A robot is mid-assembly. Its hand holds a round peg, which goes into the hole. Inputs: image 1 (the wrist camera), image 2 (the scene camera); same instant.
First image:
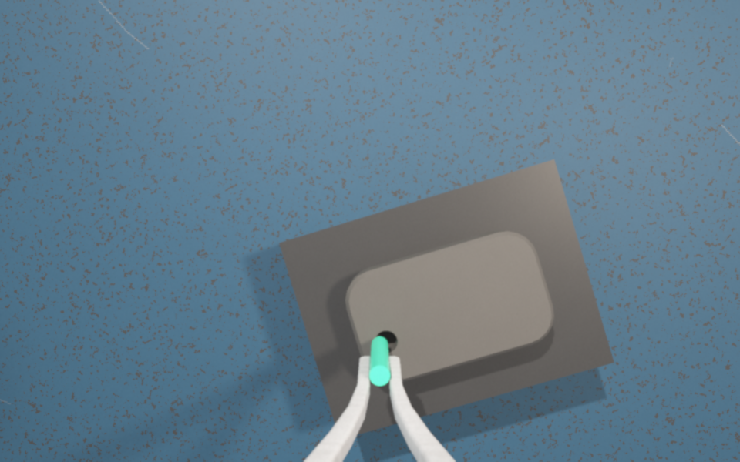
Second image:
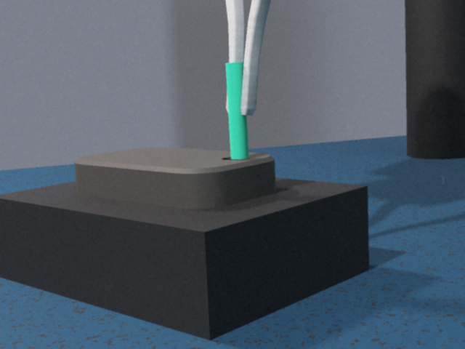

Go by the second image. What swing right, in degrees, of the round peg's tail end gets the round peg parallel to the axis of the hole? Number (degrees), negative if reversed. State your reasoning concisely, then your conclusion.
Leading end at (239, 158)
30 mm back along its center line: (234, 63)
If it were straight, that would be at (235, 63)
The difference has a component of 0.9 px left
At about 3.18 px/mm, that's 0.9 / 3.18 = 0.3 mm
Its tail end leans asin(0.3 / 30) = 1° that way, so its leading end points right
Final answer: 1
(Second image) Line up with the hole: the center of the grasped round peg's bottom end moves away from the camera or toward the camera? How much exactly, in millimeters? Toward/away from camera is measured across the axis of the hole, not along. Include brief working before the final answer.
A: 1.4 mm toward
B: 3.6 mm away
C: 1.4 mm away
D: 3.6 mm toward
The second image: leading end at (239, 158), hole at (233, 158)
The first image: leading end at (379, 344), hole at (386, 341)
Let g be the gap along the axis, d the offset away from the second image's camera, and s the offset to the right in the second image
s ≈ 2.1 mm
In the second image it looks 0.0 mm out along the axis: 0.99 g + 0.13 d = 0.0
In the first image it looks -2.3 mm across the axis (right is positive): 0.86 d - 0.52 s = -2.3
Solving: g = 0.2 mm, d = -1.4 mm
Final answer: C
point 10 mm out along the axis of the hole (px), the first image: (386, 350)
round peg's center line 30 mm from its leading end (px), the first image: (379, 375)
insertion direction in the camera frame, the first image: [0.04, -0.03, 1.00]
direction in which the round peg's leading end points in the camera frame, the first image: [0.02, -0.03, 1.00]
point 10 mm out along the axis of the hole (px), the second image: (232, 127)
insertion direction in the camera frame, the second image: [0.05, 0.99, 0.15]
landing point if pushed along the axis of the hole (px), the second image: (240, 158)
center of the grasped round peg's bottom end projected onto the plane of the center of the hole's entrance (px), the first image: (379, 344)
